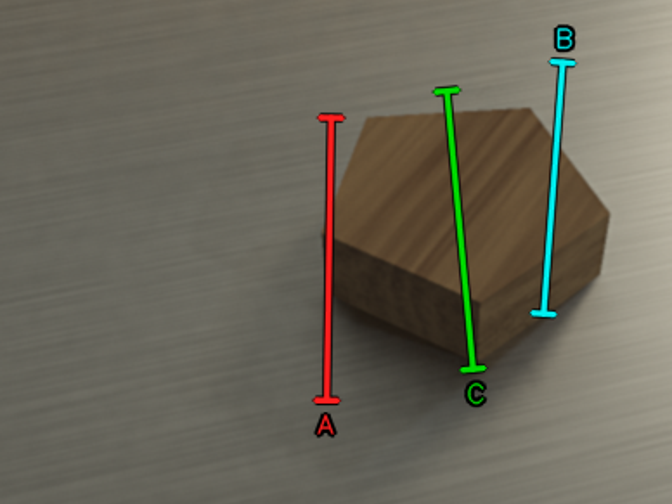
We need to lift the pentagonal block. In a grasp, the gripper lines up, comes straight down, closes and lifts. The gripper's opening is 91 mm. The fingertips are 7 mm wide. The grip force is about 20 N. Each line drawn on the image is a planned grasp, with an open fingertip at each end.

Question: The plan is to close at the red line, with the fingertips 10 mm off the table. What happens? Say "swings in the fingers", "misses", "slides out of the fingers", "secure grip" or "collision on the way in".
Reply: slides out of the fingers
